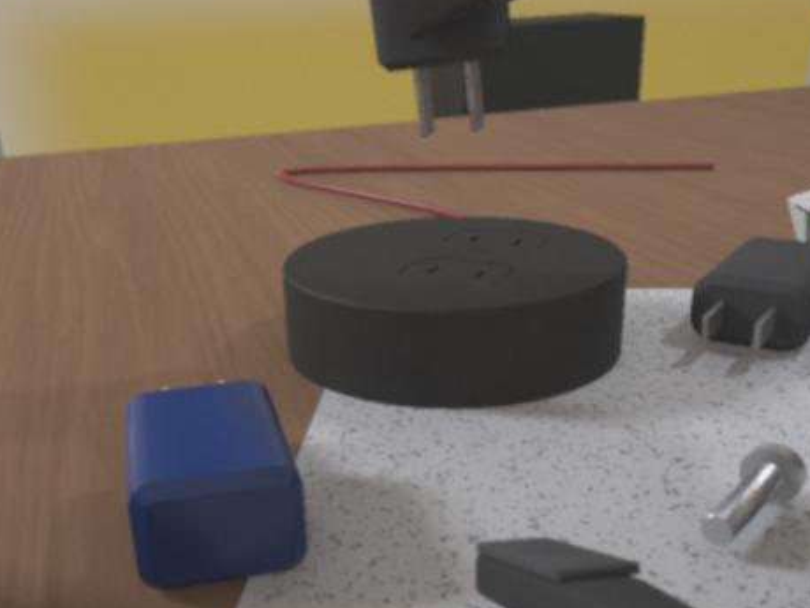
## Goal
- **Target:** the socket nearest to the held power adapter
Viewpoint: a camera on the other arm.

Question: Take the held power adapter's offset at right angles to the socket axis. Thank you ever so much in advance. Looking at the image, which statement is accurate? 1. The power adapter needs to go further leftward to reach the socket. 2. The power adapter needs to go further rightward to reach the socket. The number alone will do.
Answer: 2

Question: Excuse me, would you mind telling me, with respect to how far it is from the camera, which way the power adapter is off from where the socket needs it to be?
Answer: Too near the camera

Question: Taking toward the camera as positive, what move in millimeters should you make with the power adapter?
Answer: -2.5 mm

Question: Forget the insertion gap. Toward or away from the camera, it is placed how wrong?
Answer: Too much toward the camera

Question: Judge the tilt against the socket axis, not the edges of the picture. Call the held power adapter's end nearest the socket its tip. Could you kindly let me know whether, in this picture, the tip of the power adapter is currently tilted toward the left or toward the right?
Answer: The tip is tilted toward the right.
